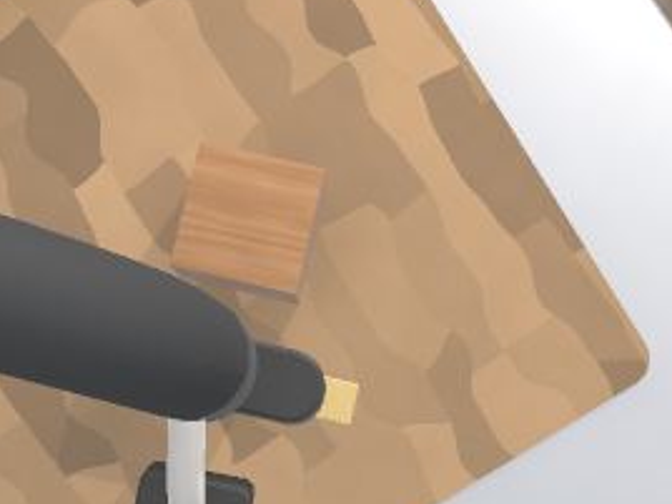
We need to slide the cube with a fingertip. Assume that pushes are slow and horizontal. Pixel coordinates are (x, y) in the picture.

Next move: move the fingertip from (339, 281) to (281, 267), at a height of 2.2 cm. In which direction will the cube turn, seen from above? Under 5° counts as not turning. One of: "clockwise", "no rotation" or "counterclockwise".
clockwise
